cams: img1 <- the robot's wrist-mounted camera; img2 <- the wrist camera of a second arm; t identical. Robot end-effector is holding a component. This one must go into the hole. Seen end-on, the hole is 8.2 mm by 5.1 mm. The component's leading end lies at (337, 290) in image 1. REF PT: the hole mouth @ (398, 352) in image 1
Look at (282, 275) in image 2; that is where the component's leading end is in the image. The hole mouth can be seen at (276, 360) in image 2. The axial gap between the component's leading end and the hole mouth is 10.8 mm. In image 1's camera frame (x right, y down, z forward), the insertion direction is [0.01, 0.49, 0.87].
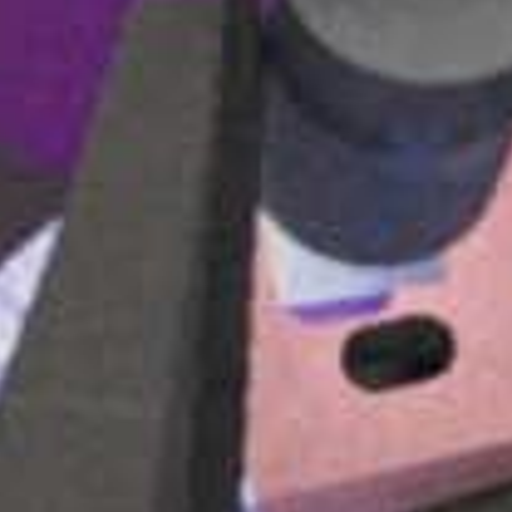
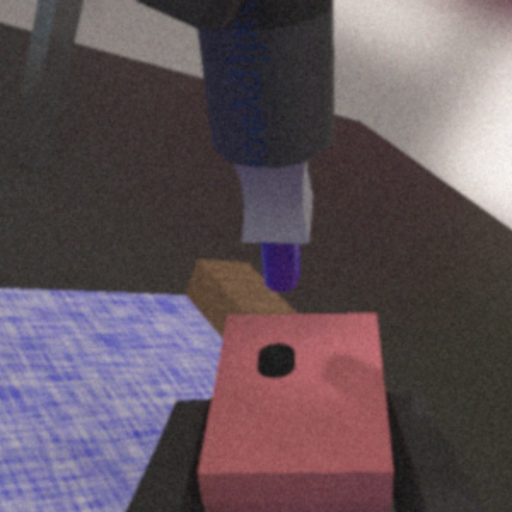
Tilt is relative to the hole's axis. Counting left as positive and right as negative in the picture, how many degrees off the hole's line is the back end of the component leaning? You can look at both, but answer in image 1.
-8°

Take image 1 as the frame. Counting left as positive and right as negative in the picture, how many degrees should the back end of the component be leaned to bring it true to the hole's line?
8°

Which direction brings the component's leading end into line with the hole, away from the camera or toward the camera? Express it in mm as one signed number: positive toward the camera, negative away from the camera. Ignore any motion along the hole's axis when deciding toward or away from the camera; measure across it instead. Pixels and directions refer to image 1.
0.4

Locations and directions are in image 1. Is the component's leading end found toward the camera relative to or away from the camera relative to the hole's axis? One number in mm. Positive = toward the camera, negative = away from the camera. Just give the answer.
-0.4

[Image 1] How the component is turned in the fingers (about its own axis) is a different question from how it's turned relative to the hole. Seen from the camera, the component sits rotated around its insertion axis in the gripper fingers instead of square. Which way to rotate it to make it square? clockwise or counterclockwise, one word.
clockwise

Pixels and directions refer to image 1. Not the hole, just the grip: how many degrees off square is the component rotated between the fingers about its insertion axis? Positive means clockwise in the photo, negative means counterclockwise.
-10°

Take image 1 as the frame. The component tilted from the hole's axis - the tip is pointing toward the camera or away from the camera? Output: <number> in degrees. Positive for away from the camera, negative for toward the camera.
-1
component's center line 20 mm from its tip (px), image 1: (376, 149)
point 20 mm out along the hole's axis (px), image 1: (398, 237)
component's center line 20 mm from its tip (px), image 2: (272, 125)
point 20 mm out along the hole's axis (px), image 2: (267, 220)
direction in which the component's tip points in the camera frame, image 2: [0.03, 0.68, 0.73]
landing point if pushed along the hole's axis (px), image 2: (286, 344)
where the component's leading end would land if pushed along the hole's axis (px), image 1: (341, 349)

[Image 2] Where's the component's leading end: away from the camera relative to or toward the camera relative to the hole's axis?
away

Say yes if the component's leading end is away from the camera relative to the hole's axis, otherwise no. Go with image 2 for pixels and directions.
yes

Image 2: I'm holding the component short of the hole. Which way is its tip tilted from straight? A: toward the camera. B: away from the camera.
B

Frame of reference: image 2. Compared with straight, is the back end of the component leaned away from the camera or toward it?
Toward the camera
